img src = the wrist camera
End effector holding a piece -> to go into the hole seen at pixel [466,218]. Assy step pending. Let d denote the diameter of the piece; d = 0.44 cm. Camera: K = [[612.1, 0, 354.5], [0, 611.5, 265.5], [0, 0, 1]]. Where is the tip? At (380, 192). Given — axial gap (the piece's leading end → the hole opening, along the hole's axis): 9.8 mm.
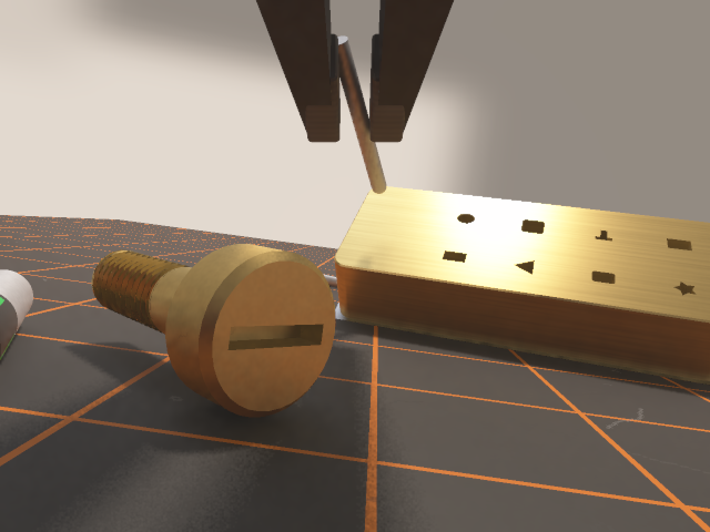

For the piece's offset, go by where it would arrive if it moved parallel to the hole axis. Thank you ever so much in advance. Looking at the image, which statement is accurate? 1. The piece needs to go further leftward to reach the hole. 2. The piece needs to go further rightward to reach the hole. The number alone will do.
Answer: 2
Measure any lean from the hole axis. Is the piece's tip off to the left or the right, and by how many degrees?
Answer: The right, 10°
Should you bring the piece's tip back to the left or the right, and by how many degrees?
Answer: The left, 10°
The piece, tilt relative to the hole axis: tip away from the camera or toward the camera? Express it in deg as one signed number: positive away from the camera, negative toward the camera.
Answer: 6
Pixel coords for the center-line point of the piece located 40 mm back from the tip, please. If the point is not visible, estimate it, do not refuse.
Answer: (345, 63)
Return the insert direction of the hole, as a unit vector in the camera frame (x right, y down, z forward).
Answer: [0.06, 0.77, 0.64]
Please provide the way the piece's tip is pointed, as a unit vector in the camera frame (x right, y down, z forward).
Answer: [0.24, 0.69, 0.68]
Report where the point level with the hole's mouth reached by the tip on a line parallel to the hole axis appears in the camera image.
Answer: (381, 220)
